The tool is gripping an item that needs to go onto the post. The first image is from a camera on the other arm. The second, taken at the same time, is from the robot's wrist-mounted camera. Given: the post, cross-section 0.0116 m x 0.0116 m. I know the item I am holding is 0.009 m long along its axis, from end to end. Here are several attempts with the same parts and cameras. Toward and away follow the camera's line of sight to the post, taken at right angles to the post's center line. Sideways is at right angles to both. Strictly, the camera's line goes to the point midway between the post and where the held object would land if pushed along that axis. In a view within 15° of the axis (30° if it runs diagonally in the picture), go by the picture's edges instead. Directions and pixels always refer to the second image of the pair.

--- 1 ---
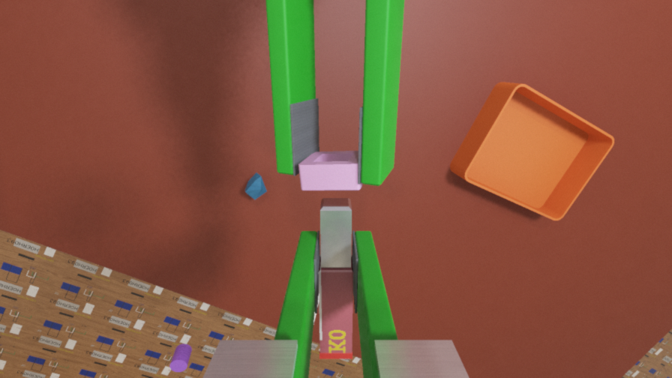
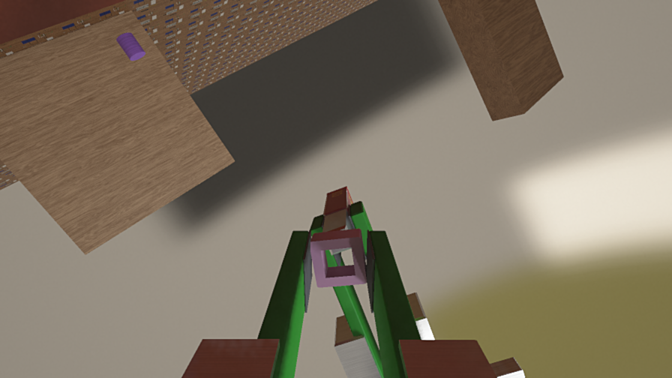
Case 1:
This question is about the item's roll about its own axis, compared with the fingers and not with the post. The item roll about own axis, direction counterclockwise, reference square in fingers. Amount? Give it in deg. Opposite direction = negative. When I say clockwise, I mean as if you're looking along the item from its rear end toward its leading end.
9
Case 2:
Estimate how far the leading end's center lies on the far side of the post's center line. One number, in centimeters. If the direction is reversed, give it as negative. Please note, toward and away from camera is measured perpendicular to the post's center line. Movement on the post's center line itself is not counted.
0.16
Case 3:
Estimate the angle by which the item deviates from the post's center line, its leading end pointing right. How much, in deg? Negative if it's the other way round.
4

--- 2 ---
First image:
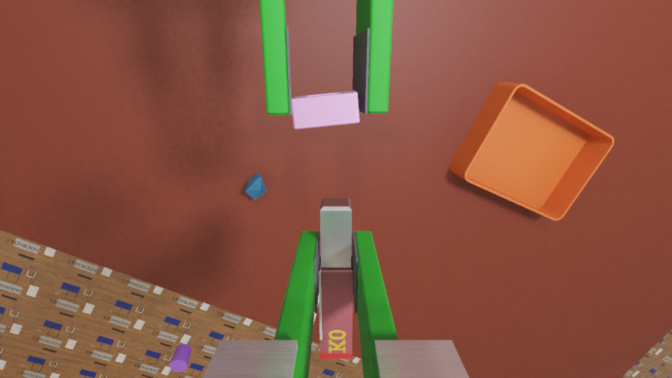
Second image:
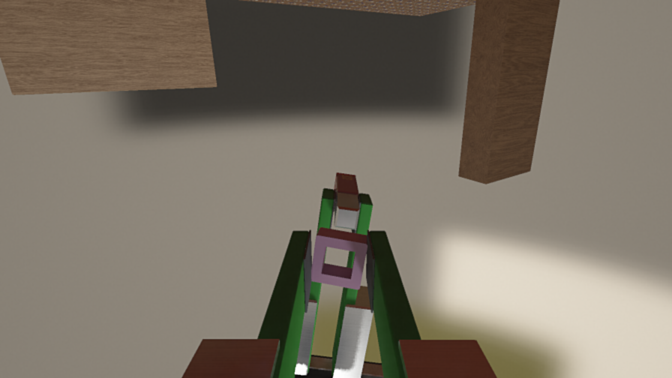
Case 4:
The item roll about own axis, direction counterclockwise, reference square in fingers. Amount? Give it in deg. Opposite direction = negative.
-8
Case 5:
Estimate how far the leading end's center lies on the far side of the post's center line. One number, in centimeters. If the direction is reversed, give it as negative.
0.34
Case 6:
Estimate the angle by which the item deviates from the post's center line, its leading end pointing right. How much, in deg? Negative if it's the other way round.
6

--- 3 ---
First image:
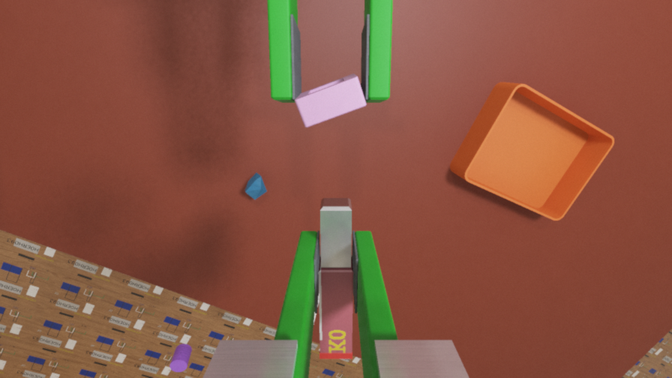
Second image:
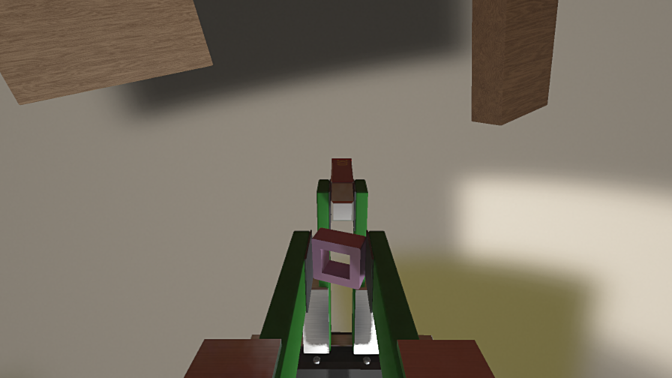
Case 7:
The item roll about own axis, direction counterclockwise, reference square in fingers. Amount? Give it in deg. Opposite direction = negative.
1
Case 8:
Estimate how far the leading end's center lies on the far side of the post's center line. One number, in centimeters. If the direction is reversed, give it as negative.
0.16
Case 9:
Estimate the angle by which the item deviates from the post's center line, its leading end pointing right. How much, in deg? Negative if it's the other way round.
20

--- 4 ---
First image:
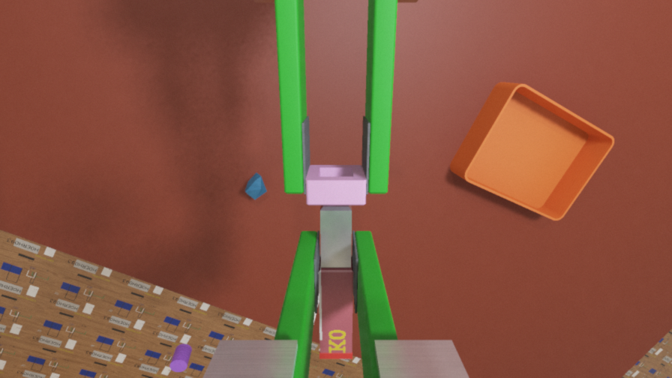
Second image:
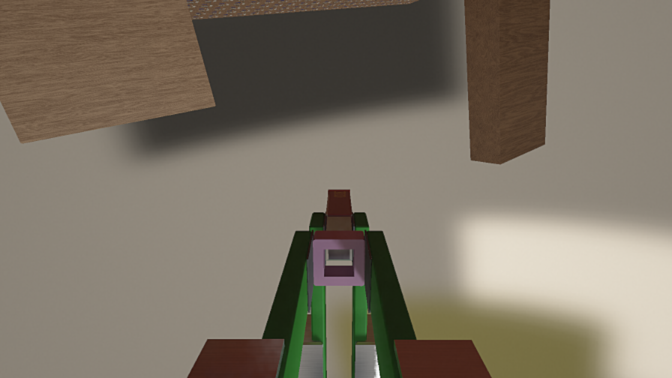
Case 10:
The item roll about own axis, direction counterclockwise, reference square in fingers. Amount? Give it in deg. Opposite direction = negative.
0
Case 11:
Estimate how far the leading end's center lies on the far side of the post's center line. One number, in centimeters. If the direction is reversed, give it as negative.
0.00
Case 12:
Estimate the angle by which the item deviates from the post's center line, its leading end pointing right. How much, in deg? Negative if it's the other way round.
0

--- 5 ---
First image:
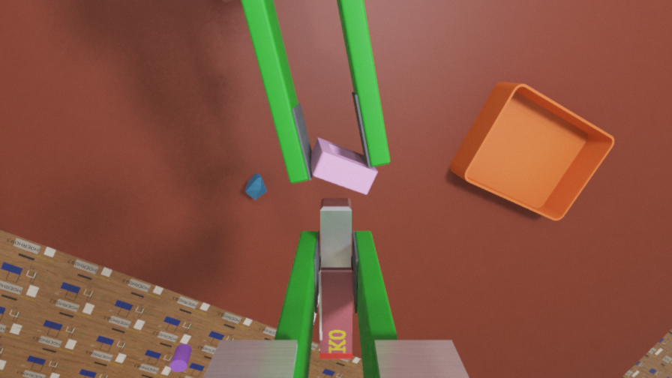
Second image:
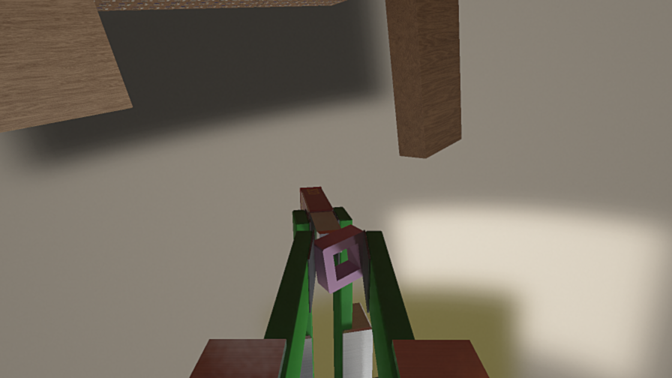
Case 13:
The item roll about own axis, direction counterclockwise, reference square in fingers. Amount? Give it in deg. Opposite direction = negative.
8
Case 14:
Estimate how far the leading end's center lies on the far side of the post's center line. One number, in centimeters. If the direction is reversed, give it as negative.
0.01
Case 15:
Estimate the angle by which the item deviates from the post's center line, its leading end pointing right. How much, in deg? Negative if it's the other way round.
-21
